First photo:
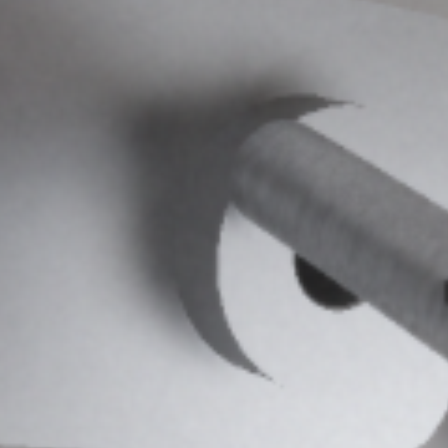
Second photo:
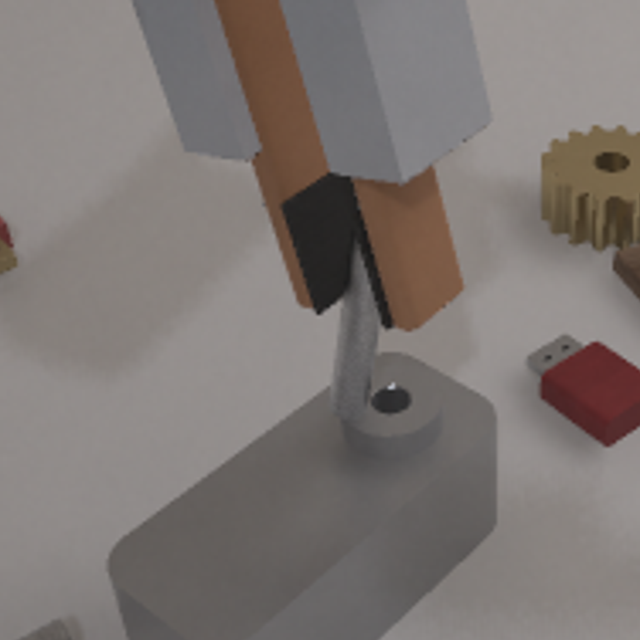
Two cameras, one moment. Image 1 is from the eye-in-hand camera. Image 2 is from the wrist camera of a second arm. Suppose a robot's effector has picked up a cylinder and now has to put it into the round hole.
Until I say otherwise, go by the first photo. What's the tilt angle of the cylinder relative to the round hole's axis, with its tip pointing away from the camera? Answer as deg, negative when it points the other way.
-3
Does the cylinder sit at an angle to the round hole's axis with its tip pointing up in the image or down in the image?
up
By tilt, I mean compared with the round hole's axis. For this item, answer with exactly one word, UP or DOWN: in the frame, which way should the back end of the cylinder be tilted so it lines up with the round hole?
UP
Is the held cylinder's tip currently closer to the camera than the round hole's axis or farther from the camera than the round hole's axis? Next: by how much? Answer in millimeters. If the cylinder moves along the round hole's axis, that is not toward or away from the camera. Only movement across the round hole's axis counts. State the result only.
8 mm closer
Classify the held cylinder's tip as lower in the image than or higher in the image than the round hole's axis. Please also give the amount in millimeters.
4 mm higher
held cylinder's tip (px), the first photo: (277, 172)
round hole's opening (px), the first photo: (343, 251)
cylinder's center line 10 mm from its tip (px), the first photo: (355, 223)
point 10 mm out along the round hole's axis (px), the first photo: (424, 276)
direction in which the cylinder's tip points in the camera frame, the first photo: [-0.30, -0.44, 0.85]
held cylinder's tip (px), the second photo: (348, 405)
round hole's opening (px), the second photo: (391, 399)
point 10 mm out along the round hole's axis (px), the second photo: (388, 363)
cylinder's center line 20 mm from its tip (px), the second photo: (357, 338)
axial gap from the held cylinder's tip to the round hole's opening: 1 mm
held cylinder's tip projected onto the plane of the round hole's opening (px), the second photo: (348, 408)
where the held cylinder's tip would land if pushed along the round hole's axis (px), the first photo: (270, 170)
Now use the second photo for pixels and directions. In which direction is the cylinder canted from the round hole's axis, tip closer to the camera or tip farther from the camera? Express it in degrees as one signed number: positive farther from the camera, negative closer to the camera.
7
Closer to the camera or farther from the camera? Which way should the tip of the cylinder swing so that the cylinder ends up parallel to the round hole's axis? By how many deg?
7 deg closer
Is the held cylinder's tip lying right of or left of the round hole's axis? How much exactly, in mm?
9 mm left
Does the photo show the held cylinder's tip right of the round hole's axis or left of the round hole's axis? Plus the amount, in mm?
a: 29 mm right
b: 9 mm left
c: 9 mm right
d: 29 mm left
b
